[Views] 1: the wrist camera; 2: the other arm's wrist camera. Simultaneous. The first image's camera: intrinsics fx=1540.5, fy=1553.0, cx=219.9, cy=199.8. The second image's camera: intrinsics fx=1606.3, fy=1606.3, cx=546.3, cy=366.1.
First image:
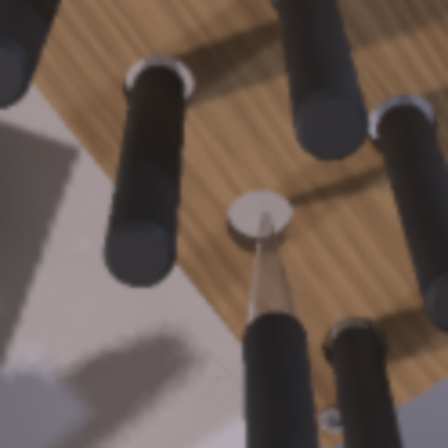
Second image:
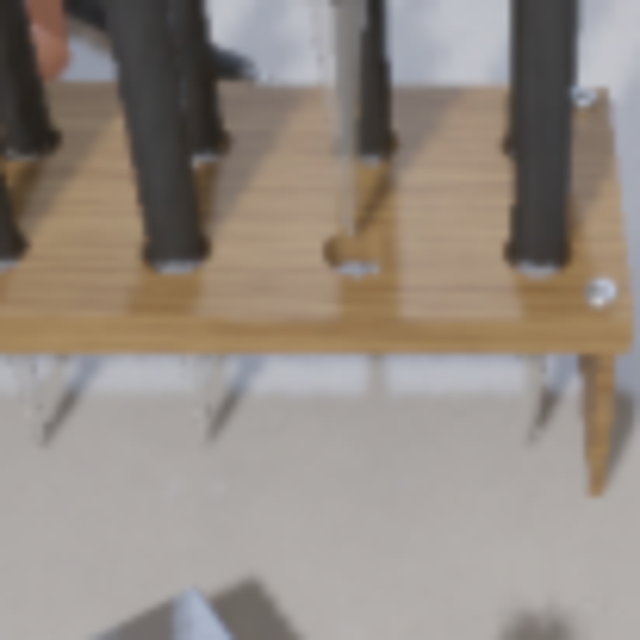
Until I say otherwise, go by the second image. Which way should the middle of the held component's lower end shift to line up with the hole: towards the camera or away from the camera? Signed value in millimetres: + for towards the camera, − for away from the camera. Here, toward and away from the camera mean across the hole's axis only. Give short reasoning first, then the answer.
The second image: tip at (349, 233), hole at (358, 251)
The first image: tip at (265, 215), hole at (260, 222)
Let g be the gap along the axis, d the offset away from the second image's camera, and s the offset to the right in the second image
s ≈ -1.3 mm
In the second image it looks 3.2 mm out along the axis: 0.77 g + 0.64 d = 3.2
In the first image it looks -1.2 mm out along the axis: 0.39 g - 0.55 d + 0.74 s = -1.2
Solving: g = 2.4 mm, d = 2.1 mm
So: 2.1
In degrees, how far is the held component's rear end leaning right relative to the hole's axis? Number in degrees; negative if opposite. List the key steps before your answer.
Tip at (349, 233)
30 mm back along its center line: (340, 86)
If it were straight, that would be at (340, 86)
The difference has a component of 0.2 px right
At about 6.35 px/mm, that's 0.2 / 6.35 = 0.0 mm
Its rear end leans asin(0.0 / 30) = 0° that way
So: 0
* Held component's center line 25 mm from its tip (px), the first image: (269, 274)
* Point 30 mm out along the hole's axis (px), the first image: (265, 294)
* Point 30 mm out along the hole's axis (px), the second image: (349, 105)
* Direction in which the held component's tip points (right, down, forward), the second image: [-0.04, 0.72, 0.69]
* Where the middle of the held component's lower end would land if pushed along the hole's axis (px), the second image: (350, 243)
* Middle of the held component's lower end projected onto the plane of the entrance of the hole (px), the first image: (265, 210)
